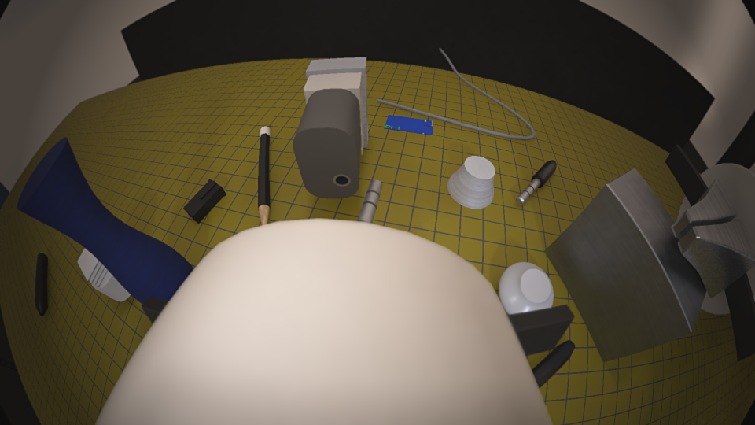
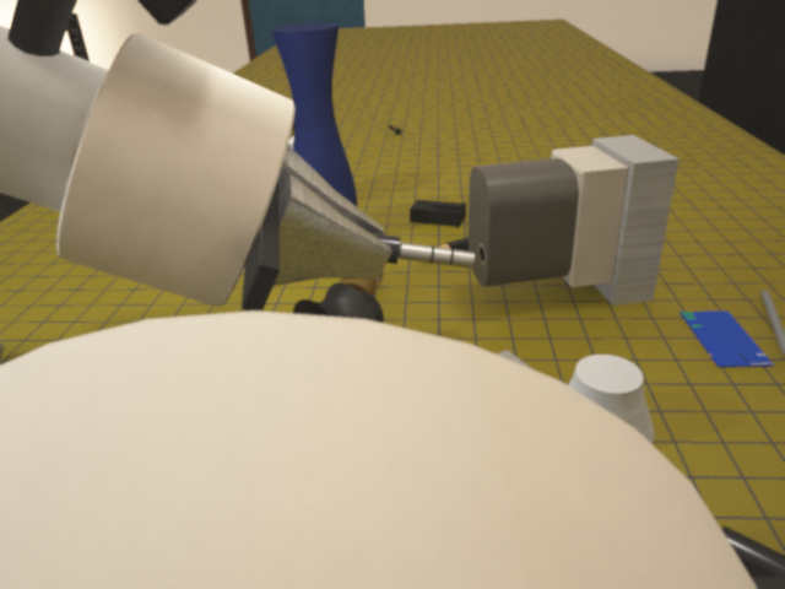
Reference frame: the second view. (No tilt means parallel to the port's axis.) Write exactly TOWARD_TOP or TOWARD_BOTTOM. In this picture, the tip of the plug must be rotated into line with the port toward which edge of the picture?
TOWARD_TOP

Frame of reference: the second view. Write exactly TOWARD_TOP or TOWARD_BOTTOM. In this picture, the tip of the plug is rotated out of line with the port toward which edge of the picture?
TOWARD_BOTTOM

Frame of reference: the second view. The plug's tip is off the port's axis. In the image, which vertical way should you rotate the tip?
Up

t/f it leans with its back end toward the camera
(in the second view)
false

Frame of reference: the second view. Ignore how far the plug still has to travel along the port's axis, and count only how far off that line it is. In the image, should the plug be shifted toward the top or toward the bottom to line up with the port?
Toward the top

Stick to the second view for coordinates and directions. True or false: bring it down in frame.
False

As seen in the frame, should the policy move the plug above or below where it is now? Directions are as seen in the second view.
Above

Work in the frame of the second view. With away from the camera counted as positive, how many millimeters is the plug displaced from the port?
-19.3 mm

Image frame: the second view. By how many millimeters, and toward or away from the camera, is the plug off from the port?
19.3 mm toward the camera.

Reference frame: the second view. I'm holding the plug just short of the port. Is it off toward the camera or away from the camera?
It's off toward the camera.
